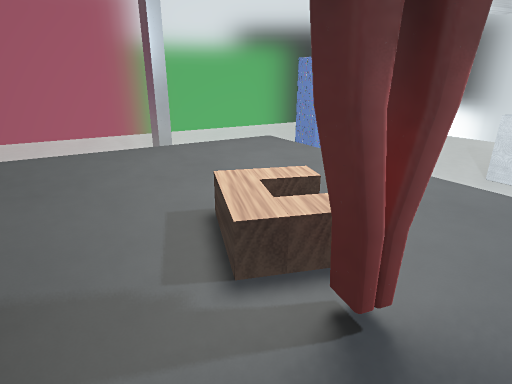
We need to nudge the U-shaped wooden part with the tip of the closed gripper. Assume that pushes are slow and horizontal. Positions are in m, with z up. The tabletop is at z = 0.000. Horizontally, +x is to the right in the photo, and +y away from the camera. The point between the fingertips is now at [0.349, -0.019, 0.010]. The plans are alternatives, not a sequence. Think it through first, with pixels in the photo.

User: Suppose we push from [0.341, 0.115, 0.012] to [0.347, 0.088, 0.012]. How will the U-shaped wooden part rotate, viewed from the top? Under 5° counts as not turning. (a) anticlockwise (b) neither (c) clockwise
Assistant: Center of mass: [271, 211]
Path: [296, 181] to [309, 193]
Looking along the push, its line passes 0.036 m left of the center of mass.
Pushing on the left turns it clockwise.
Answer: c

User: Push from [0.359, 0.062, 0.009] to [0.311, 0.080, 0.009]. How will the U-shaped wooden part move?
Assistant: Center of mass: [271, 211]
Path: [334, 212] to [257, 201]
Looking along the push, its line passes 0.025 m right of the center of mass.
Pushing on the right turns it counterclockwise.
Answer: It slides, and turns counterclockwise by about 35° (seen from above).

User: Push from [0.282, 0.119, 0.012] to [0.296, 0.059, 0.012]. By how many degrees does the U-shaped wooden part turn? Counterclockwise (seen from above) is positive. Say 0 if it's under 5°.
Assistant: Center of mass: [271, 211]
Path: [220, 179] to [233, 208]
Looking along the push, its line passes 0.020 m right of the center of mass.
Pushing on the right turns it counterclockwise.
Answer: 18

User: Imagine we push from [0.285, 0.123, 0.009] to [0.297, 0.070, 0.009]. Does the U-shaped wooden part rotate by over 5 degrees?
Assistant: Center of mass: [271, 211]
Path: [224, 183] to [236, 208]
Looking along the push, its line passes 0.017 m right of the center of mass.
Pushing on the right turns it counterclockwise.
Answer: Yes.

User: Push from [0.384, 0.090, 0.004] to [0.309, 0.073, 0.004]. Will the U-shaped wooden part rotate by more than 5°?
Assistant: Center of mass: [271, 211]
Path: [360, 203] to [254, 212]
Looking along the push, its line passes 0.024 m right of the center of mass.
Pushing on the right turns it counterclockwise.
Answer: Yes.

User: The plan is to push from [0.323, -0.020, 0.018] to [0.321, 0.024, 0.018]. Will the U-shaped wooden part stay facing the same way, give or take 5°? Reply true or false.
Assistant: Center of mass: [271, 211]
Path: [291, 277] to [277, 225]
The line of the push goes through the center of mass.
That leaves almost no lever to turn it.
Answer: true
